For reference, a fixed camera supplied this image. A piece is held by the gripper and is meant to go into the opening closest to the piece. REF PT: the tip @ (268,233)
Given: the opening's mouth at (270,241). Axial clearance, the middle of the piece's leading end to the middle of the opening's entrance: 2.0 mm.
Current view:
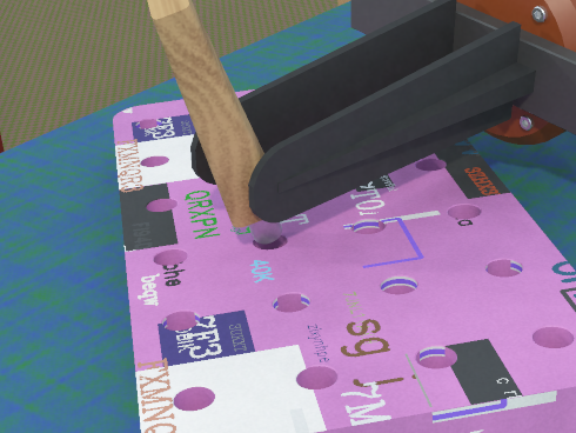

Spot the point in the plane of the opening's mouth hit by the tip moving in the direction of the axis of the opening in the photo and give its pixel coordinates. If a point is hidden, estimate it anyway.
(268,239)

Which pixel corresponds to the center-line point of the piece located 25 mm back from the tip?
(241,170)

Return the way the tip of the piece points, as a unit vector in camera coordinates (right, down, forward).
[0.28, 0.69, 0.67]

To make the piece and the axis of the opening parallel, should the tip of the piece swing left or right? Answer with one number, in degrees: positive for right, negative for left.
-12.7

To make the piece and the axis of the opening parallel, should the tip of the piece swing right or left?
Left

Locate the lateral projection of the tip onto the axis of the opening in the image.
(269,235)

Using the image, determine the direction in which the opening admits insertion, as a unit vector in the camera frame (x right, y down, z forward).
[0.08, 0.89, 0.44]

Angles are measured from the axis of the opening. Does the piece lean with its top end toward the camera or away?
toward

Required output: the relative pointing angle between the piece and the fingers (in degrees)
107.3

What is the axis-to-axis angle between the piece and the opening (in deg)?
20.6
